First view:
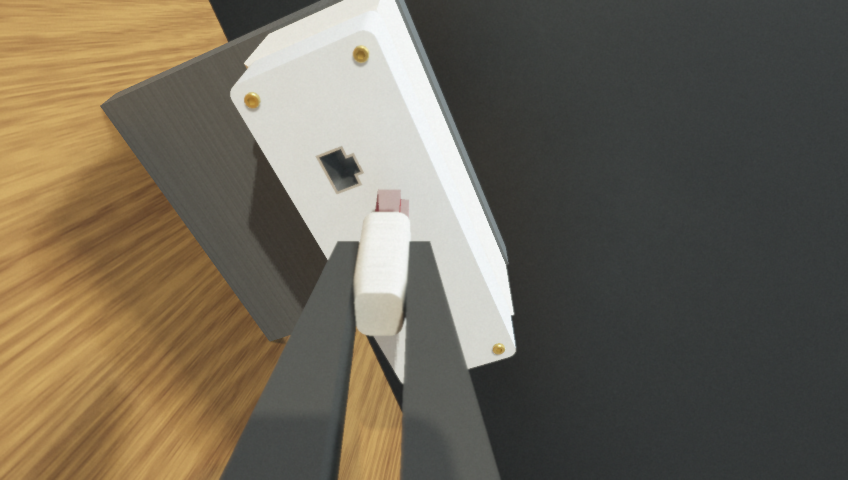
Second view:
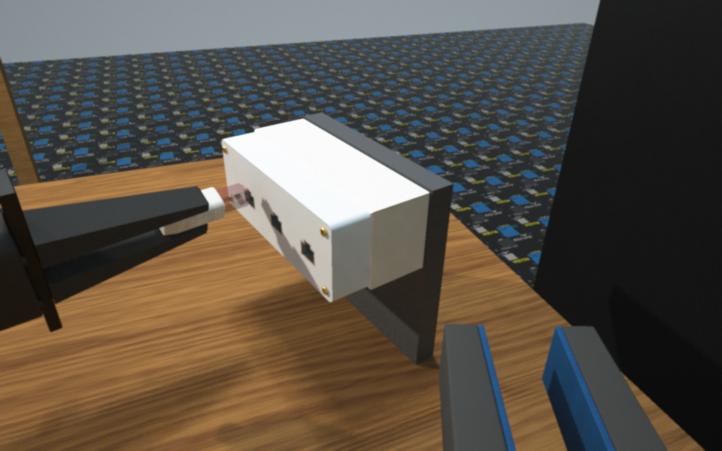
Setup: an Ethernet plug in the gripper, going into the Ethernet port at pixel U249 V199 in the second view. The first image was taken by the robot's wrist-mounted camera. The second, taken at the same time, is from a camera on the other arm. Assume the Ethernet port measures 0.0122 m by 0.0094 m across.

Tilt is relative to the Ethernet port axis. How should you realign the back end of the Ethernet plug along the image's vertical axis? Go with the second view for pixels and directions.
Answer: Tilt it up
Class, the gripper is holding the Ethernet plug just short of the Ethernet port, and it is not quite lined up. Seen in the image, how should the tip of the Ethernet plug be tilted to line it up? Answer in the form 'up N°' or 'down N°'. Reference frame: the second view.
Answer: down 2.1°
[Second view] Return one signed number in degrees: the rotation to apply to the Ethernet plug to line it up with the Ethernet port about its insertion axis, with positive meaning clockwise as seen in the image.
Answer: -22.7
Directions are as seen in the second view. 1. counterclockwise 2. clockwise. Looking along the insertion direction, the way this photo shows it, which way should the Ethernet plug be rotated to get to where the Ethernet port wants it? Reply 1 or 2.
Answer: 1
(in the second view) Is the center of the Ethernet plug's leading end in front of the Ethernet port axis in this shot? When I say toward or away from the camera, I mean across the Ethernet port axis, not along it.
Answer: yes
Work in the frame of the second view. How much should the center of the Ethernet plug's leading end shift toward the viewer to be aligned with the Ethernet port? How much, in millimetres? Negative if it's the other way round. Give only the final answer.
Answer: -16.7
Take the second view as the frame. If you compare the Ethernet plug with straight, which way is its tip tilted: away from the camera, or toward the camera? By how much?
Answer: Away from the camera, 1.9 degrees
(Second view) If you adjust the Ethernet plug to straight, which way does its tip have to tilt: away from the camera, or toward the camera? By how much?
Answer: Toward the camera, 1.9 degrees
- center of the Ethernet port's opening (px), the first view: (339, 170)
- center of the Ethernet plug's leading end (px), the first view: (390, 206)
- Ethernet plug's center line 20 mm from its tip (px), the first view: (386, 245)
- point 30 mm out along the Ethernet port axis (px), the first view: (324, 222)
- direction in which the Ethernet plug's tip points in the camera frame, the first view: [0.01, -0.59, 0.81]
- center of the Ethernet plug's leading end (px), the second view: (244, 194)
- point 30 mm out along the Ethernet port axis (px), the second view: (199, 213)
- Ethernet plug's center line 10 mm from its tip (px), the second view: (227, 199)
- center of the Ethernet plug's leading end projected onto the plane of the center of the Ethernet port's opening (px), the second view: (257, 190)
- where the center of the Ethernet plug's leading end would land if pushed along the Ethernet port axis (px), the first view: (391, 192)
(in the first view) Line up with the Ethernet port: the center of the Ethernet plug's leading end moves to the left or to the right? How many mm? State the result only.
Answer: 16.7 mm left
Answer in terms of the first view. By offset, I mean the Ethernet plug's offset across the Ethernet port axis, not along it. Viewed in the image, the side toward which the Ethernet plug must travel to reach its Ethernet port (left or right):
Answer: Left
